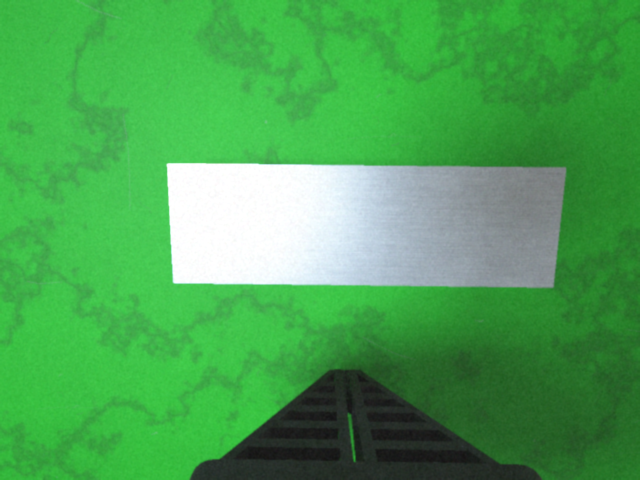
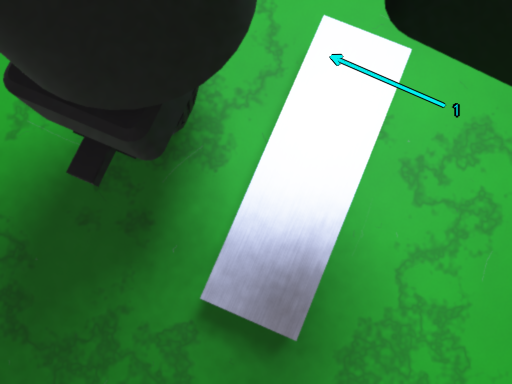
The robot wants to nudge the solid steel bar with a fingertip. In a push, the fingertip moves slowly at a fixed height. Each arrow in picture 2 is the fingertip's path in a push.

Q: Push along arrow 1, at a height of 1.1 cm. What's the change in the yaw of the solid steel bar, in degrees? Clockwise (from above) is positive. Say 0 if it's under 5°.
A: -24
